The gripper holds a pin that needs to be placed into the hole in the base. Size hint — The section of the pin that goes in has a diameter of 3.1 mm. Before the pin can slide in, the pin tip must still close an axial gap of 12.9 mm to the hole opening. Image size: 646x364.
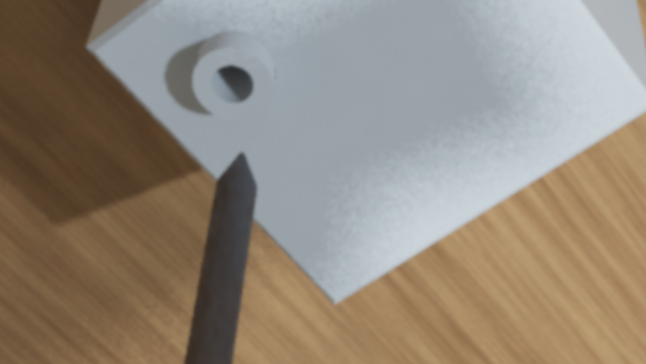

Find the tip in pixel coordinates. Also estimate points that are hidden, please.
(242, 154)
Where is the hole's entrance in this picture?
(232, 84)
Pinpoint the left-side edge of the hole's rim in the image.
(211, 79)
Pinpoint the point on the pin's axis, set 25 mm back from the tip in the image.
(209, 354)
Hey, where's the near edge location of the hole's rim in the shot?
(236, 65)
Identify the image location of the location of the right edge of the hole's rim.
(253, 89)
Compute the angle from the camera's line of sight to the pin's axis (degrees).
32°
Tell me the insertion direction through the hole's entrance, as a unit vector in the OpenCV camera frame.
[0.00, -0.66, 0.75]
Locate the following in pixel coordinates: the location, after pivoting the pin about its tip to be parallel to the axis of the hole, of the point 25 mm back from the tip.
(207, 351)
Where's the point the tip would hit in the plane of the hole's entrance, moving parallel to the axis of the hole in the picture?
(256, 74)
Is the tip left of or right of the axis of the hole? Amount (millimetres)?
right, 1.8 mm
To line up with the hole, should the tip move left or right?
left
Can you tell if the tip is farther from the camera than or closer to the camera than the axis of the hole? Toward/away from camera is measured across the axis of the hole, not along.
closer
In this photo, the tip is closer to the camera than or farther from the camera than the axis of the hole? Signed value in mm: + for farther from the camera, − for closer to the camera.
-1.4
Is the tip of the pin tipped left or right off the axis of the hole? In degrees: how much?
0°
